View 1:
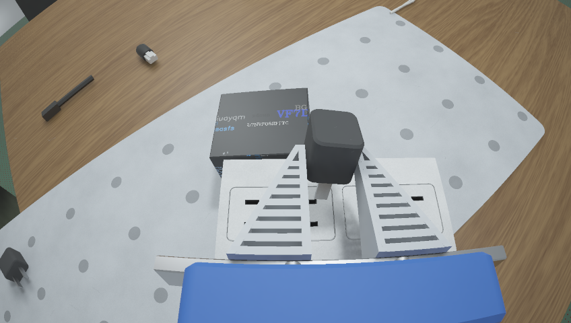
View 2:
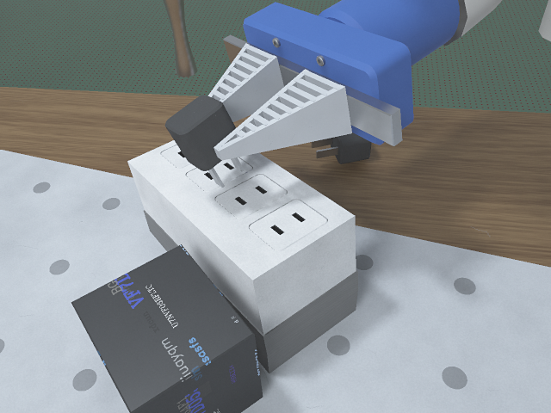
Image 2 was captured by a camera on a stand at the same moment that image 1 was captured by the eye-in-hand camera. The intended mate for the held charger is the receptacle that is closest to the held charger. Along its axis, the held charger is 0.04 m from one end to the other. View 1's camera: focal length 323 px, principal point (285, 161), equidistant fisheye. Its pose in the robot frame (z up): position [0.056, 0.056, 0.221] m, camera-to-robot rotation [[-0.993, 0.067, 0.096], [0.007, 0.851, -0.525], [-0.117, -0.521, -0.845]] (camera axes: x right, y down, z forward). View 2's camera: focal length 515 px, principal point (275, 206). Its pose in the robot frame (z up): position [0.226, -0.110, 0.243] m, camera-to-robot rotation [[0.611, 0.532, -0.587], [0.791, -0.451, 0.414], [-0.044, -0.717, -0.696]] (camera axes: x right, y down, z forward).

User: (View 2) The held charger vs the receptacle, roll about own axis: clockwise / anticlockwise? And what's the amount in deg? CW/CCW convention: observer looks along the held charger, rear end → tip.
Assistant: 0 deg
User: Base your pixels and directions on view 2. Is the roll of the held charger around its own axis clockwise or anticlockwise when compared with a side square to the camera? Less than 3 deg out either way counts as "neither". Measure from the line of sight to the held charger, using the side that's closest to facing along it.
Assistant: anticlockwise
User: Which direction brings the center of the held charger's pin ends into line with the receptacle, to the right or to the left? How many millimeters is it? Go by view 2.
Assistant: right, 8.4 mm
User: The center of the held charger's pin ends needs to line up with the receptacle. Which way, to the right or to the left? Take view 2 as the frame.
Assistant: right
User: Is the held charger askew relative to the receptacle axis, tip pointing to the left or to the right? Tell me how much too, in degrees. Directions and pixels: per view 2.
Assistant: right, 16 deg
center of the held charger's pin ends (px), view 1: (319, 188)
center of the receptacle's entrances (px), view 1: (310, 212)
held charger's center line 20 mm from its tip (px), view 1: (327, 159)
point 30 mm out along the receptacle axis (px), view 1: (314, 186)
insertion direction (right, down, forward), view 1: [0.01, 0.53, 0.85]
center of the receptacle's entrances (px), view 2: (251, 195)
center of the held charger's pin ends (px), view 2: (230, 177)
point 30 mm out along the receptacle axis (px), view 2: (242, 145)
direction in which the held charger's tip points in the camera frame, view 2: [0.37, 0.69, 0.62]
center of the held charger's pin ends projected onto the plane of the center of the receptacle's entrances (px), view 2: (234, 198)
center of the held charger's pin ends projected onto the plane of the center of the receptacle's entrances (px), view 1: (317, 200)
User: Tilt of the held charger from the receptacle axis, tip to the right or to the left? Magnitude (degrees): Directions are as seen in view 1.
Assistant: left, 4 deg
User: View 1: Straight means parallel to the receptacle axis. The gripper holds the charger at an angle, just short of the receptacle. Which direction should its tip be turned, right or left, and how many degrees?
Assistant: Right, 4 degrees
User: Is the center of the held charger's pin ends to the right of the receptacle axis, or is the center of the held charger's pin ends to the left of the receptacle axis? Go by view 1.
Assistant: right
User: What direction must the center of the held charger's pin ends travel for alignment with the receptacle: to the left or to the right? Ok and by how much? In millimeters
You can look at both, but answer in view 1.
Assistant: left, 2.5 mm
